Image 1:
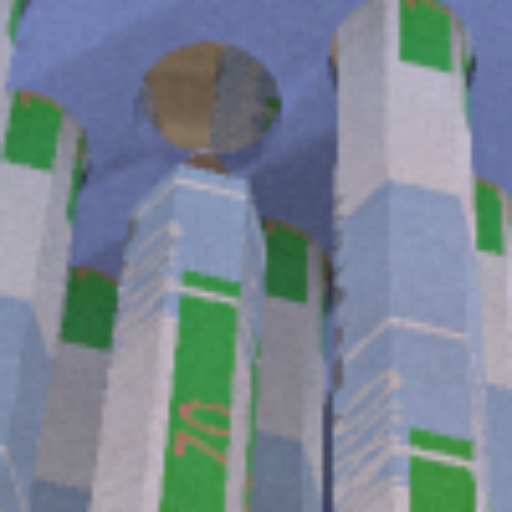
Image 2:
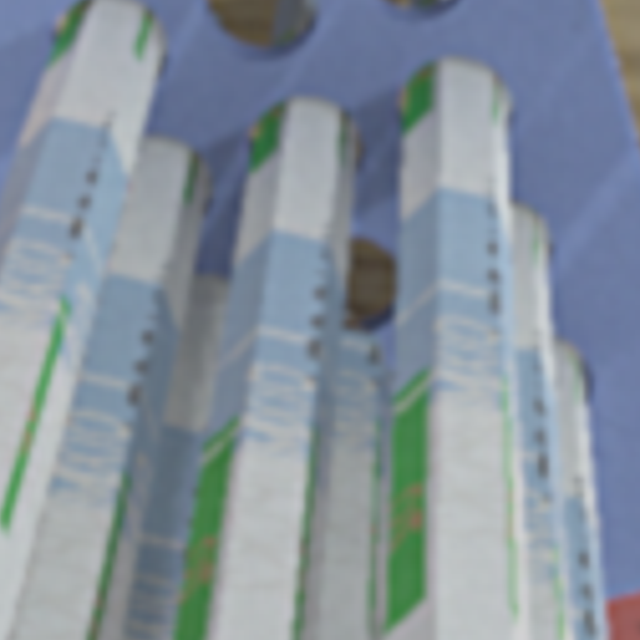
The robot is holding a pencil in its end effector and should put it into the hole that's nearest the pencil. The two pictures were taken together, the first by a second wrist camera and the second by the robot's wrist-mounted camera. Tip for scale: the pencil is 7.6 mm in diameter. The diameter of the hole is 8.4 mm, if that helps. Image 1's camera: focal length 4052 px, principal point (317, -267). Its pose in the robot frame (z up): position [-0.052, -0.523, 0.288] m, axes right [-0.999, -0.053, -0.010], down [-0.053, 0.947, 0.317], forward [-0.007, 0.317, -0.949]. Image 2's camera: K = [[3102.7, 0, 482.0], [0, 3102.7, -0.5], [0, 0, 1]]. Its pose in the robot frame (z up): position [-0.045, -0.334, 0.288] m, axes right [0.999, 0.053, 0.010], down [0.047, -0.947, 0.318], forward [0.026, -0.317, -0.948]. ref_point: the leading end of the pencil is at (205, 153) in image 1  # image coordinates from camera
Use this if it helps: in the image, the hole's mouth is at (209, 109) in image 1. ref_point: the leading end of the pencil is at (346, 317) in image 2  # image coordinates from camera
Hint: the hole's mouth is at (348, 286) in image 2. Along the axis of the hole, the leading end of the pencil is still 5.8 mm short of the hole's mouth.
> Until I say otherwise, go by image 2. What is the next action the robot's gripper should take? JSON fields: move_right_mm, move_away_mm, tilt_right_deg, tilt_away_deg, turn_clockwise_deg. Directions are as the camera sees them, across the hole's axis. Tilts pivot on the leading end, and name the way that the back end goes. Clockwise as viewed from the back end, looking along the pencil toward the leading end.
{"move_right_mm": 0.0, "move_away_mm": 0.1, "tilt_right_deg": 0, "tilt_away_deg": 0, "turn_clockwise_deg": 0}
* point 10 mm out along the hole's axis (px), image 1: (202, 182)
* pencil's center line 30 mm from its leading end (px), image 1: (181, 407)
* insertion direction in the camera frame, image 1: [0.01, -0.32, 0.95]
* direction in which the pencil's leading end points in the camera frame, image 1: [0.01, -0.32, 0.95]
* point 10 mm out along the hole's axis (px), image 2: (344, 343)
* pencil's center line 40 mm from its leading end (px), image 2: (327, 589)
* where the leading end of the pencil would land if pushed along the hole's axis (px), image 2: (348, 285)
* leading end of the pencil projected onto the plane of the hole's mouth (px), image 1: (208, 111)
